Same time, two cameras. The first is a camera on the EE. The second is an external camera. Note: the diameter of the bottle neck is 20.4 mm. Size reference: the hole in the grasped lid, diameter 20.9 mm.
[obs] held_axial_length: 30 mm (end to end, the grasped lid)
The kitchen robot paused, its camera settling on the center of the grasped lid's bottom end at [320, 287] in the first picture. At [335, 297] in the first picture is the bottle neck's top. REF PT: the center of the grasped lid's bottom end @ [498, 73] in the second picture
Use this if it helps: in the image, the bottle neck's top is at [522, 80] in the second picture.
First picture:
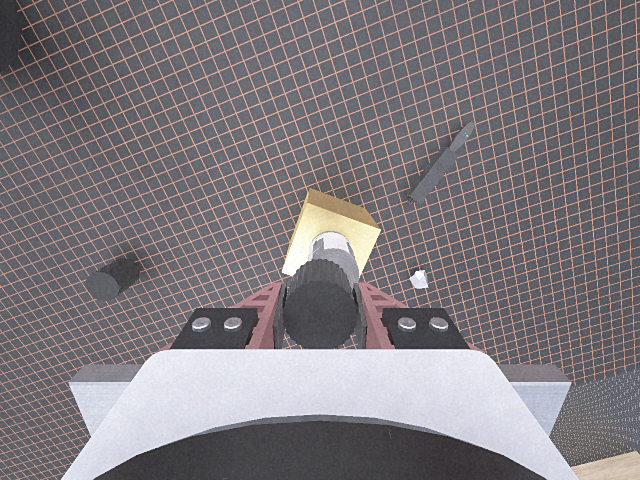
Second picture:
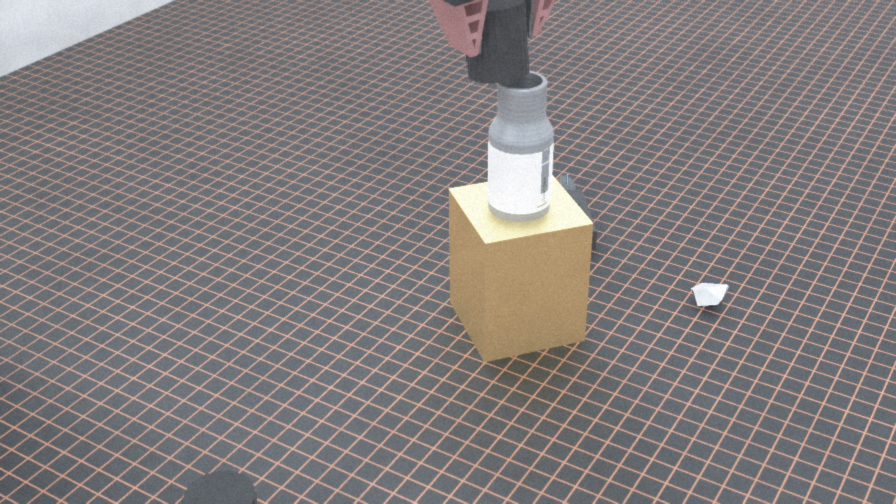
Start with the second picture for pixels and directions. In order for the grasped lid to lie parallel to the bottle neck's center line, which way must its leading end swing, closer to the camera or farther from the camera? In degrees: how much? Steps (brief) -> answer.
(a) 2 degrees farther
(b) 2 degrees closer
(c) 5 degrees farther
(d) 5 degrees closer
Leading end at [498, 73]
20 mm back along its center line: [494, 25]
If it were straight, that would be at [499, 27]
The difference has a component of 1.7 px farther from the camera
At about 0.93 px/mm, that's 1.7 / 0.93 = 1.8 mm
Its tail end leans asin(1.8 / 20) = 5° that way, so its leading end points closer to the camera
Answer: c

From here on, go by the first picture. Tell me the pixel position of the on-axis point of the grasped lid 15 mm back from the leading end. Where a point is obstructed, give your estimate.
[320, 300]

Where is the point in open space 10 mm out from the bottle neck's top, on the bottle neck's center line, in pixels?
[337, 309]

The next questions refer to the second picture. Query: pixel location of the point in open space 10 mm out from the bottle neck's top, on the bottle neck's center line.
[523, 57]

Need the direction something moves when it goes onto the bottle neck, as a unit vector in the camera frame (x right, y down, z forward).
[0.01, 0.84, 0.54]

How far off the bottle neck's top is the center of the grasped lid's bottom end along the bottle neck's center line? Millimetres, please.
2.9 mm

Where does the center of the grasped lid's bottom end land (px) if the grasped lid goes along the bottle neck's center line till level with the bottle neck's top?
[498, 79]

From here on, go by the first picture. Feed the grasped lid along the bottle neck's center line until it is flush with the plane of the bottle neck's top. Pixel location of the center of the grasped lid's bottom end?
[319, 284]

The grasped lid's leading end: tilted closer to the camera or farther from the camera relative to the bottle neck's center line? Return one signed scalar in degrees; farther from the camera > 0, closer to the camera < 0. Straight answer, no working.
+8

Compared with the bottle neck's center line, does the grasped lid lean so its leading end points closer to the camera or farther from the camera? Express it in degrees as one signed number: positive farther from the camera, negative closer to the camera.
+8
